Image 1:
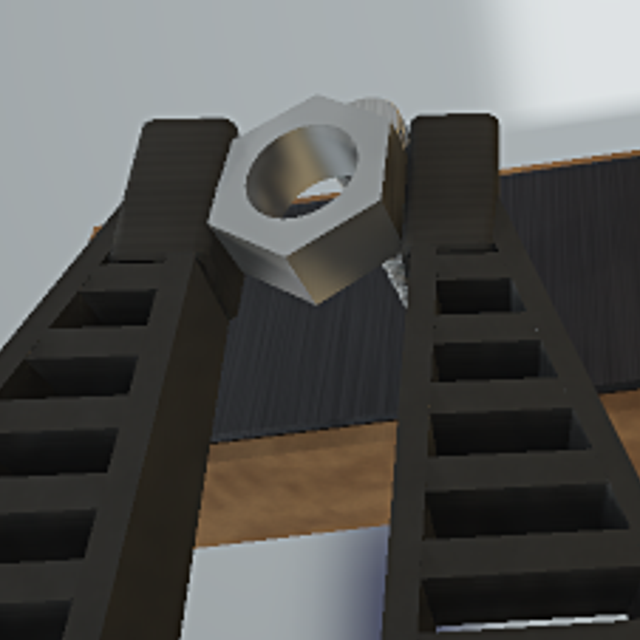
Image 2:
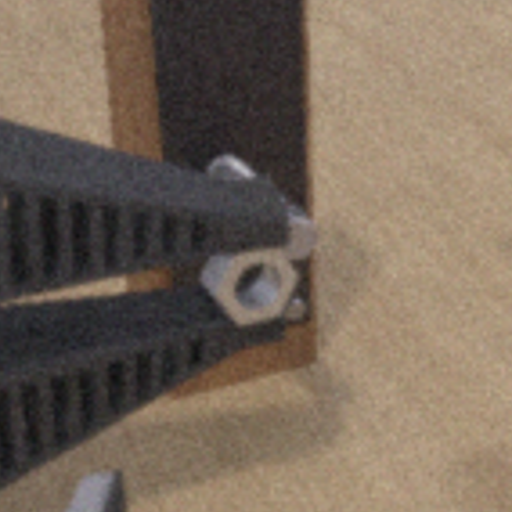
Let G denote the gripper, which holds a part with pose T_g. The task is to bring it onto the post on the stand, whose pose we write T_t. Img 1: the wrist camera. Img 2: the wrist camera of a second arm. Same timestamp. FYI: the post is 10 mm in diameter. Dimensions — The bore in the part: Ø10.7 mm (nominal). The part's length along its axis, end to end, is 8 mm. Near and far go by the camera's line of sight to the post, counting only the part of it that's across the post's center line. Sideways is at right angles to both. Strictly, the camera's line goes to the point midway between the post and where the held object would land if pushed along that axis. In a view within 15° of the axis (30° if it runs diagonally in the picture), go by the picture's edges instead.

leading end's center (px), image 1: (331, 220)
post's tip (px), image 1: (359, 128)
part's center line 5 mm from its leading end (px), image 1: (314, 191)
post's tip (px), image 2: (298, 240)
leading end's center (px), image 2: (241, 269)
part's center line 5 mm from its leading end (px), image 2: (250, 279)
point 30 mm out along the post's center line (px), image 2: (363, 296)
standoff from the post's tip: 5.5 mm
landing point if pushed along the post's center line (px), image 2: (230, 259)
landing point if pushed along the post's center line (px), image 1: (349, 251)

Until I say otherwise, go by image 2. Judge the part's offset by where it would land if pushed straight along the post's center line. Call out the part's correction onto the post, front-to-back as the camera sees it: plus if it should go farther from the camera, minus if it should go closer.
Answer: +9.6 mm

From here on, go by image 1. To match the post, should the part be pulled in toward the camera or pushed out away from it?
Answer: Pushed out

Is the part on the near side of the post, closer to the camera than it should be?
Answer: Yes
